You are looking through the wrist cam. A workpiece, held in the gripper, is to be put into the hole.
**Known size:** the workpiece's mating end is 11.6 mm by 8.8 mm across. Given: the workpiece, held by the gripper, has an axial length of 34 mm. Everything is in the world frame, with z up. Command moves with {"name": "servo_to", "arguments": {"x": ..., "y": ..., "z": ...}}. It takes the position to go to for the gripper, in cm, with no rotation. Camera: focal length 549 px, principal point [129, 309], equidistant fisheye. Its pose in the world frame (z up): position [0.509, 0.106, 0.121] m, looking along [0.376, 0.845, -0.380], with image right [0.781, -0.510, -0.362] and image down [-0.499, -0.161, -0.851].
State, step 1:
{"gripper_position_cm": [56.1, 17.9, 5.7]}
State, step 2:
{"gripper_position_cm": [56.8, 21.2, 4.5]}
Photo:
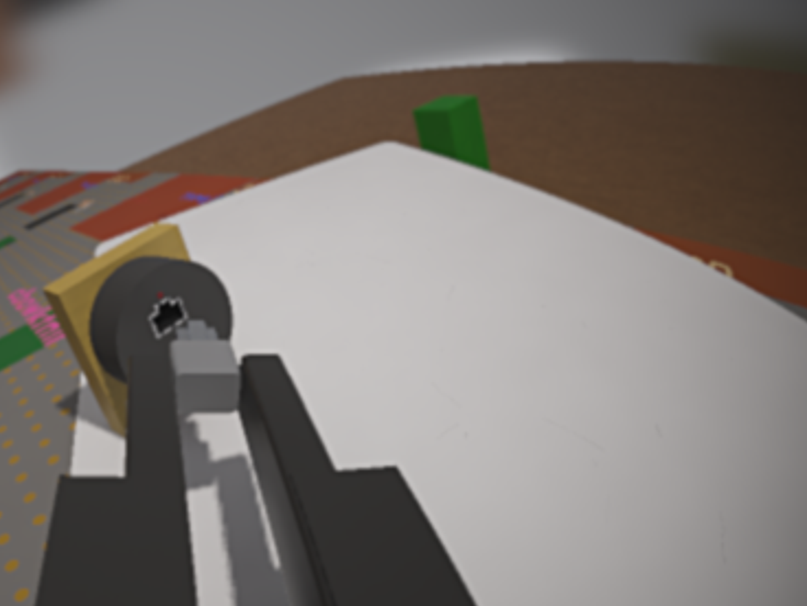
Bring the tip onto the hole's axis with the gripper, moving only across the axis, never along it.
{"name": "servo_to", "arguments": {"x": 57.2, "y": 21.2, "z": 4.6}}
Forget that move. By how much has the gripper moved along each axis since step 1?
[0.7, 3.3, -1.2]
